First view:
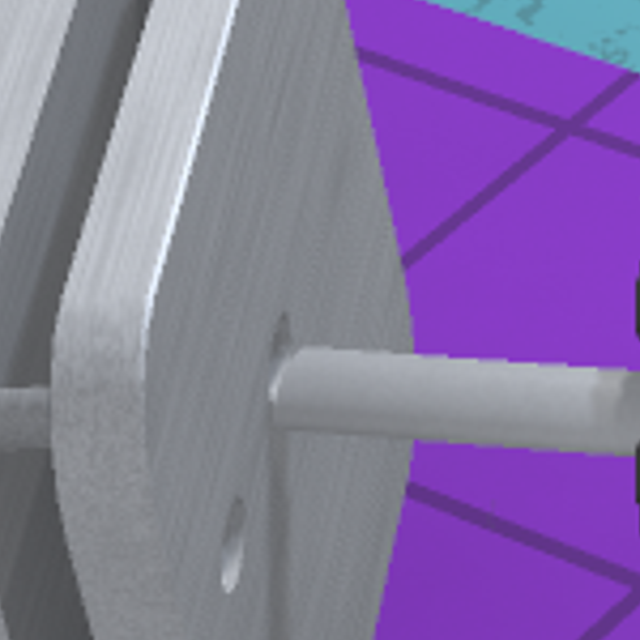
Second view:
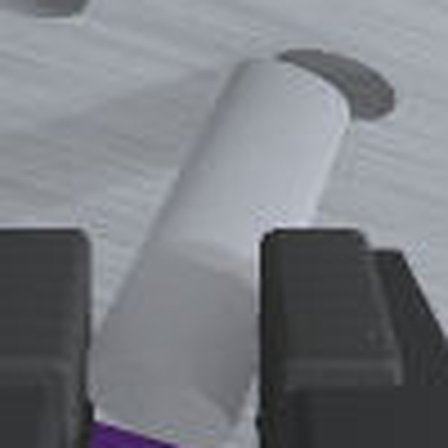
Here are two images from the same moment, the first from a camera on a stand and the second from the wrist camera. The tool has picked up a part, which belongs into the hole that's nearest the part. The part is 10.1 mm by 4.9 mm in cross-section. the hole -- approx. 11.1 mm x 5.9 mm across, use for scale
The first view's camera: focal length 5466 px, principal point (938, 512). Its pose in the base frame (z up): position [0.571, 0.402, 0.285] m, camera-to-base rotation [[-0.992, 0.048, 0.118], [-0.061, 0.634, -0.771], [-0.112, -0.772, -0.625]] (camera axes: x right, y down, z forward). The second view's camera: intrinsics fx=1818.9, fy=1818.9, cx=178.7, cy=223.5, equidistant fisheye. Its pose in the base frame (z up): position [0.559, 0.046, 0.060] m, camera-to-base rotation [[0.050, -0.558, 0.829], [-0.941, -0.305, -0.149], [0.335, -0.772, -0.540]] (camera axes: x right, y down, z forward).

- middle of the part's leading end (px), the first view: (292, 388)
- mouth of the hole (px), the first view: (280, 358)
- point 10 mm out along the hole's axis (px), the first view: (388, 352)
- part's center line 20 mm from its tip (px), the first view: (500, 403)
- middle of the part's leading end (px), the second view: (291, 93)
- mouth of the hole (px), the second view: (331, 85)
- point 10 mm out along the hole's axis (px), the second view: (334, 150)
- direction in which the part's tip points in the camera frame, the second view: [0.24, -0.48, 0.85]
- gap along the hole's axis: 1 mm
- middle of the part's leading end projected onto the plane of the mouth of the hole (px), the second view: (291, 84)
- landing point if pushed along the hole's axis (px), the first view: (277, 389)
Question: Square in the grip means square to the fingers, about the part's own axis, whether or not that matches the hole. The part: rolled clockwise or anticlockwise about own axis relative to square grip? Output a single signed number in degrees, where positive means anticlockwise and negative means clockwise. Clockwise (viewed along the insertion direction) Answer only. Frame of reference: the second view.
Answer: -19
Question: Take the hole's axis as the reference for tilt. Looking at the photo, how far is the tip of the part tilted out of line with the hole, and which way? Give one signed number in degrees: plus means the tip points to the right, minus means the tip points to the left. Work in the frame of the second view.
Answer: 11°
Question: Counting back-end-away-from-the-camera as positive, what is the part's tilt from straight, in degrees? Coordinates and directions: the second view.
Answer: -5 degrees
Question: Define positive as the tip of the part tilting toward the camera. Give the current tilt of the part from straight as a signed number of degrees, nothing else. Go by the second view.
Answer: -5
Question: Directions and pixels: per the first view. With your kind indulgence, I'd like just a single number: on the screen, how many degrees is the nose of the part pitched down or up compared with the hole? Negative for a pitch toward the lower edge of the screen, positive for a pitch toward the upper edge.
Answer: +7°
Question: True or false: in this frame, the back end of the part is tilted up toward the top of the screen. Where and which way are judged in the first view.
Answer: False
